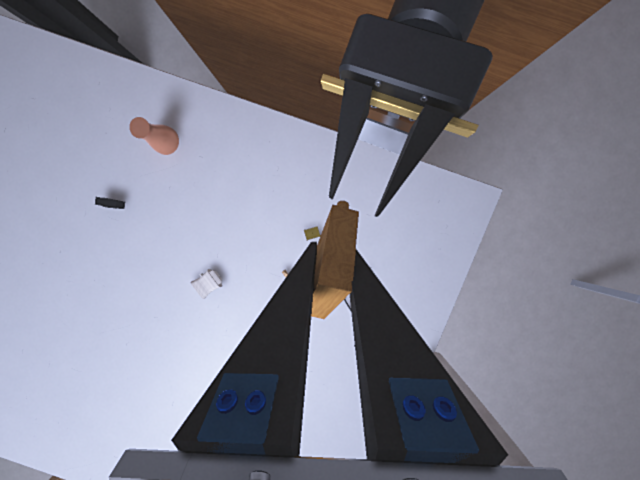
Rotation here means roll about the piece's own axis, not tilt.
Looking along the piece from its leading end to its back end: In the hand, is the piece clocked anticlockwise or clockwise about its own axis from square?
anticlockwise

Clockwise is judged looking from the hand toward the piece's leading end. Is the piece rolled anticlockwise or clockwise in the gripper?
clockwise
